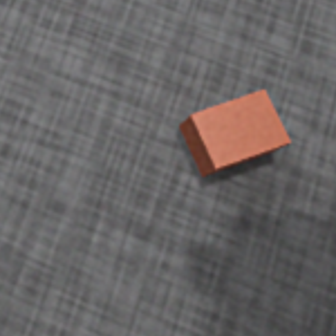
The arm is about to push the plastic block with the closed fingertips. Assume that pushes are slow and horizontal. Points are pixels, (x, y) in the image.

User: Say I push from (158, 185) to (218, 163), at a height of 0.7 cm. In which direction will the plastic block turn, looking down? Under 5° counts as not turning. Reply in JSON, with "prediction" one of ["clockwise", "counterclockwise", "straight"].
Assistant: {"prediction": "counterclockwise"}
